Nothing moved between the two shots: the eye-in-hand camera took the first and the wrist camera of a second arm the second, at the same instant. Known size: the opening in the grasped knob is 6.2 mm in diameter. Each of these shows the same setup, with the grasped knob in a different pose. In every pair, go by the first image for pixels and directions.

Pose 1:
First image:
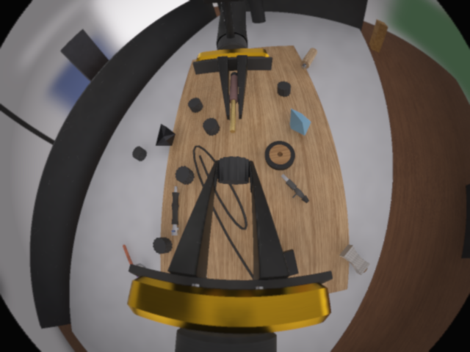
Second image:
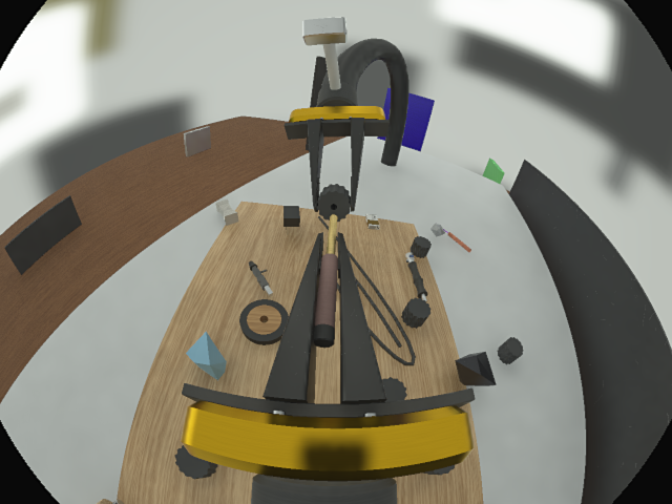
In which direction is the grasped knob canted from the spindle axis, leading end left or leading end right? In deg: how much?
Left, 0.1°
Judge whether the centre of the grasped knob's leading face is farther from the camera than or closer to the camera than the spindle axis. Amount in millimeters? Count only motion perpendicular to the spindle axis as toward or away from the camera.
Farther, 9 mm
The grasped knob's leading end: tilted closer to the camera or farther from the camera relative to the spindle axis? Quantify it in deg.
Closer, 9.5°

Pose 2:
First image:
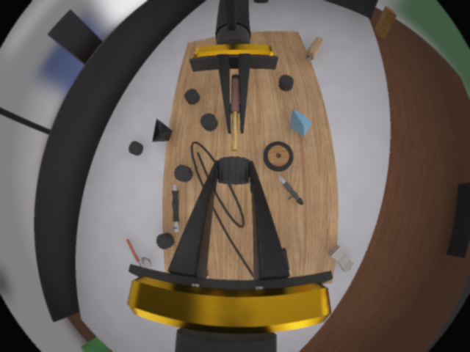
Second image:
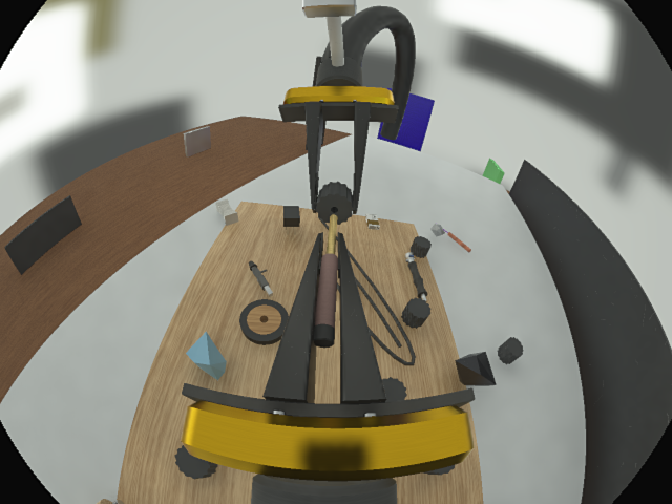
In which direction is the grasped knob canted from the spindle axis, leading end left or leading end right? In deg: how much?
0.0°
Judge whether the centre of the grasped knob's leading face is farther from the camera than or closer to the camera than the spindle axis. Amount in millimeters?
0 mm
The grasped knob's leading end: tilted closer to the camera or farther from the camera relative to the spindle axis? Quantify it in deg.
0.0°

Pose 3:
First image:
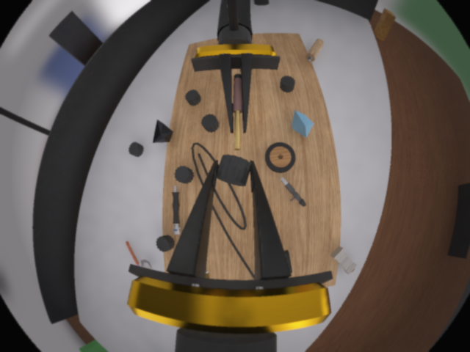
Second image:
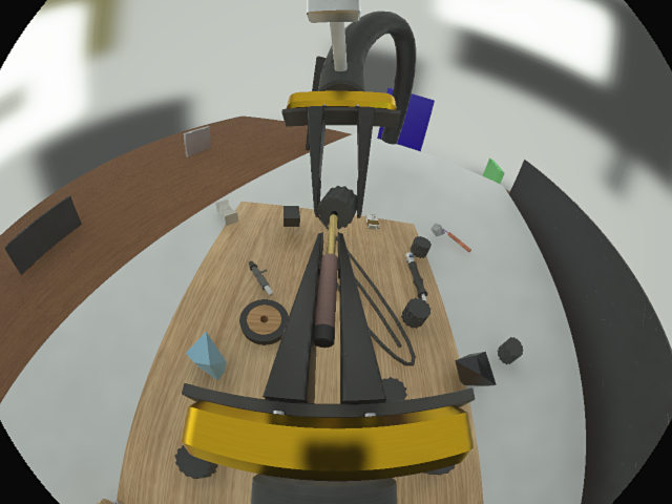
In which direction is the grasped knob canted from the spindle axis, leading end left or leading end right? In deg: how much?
Right, 15.5°
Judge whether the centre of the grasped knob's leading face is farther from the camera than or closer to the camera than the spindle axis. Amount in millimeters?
Farther, 4 mm
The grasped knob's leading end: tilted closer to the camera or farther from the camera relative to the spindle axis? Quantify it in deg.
Closer, 0.1°

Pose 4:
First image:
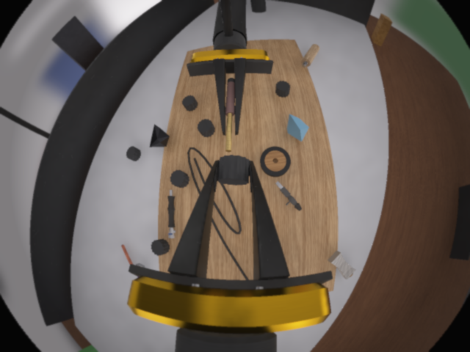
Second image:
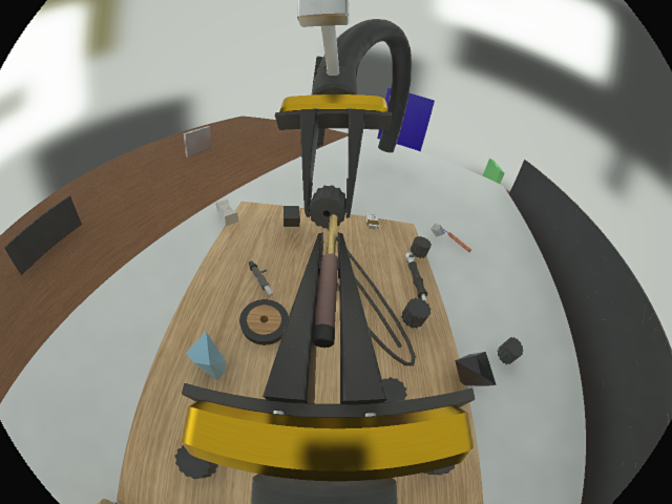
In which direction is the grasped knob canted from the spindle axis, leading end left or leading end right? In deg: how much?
Right, 3.2°
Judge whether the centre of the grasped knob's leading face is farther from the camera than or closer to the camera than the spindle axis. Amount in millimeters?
Farther, 2 mm
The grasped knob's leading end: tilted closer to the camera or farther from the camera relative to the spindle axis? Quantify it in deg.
Closer, 0.3°

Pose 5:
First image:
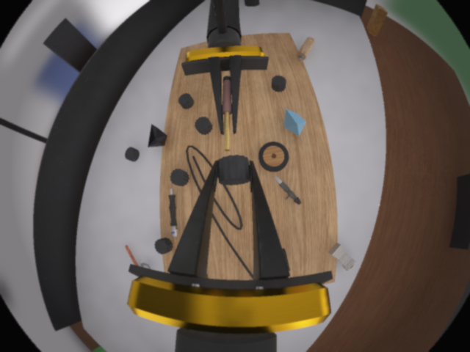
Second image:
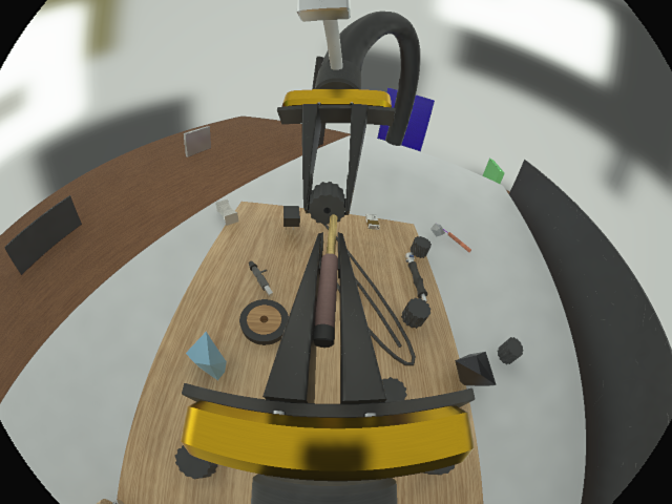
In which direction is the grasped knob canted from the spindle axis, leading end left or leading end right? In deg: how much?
Left, 2.9°
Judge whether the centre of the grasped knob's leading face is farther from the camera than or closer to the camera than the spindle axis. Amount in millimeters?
0 mm
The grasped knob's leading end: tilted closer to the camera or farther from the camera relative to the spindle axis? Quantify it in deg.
Farther, 2.3°
